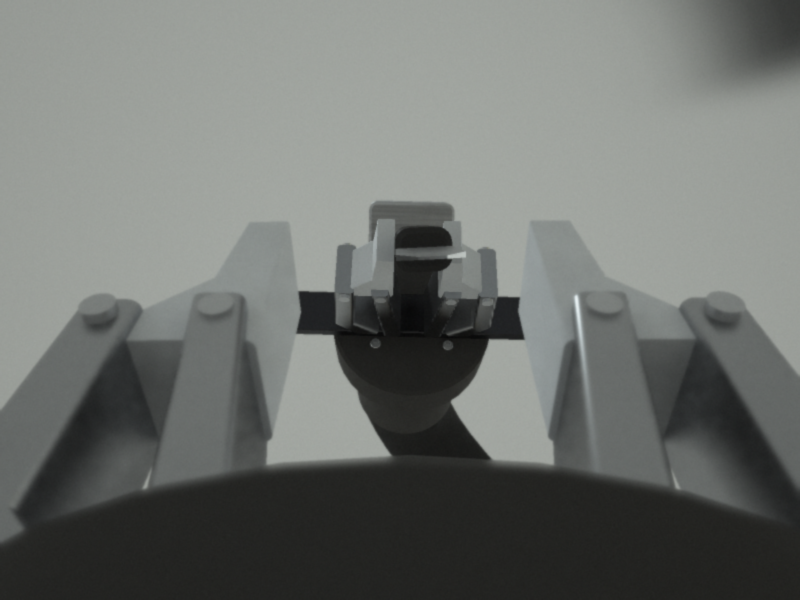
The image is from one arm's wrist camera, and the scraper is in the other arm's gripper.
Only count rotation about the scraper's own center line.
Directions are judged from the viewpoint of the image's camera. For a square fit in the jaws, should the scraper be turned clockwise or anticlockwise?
clockwise
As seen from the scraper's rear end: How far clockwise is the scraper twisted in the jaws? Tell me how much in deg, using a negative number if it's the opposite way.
+5
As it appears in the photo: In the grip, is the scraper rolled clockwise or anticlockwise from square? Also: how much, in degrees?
anticlockwise, 5°
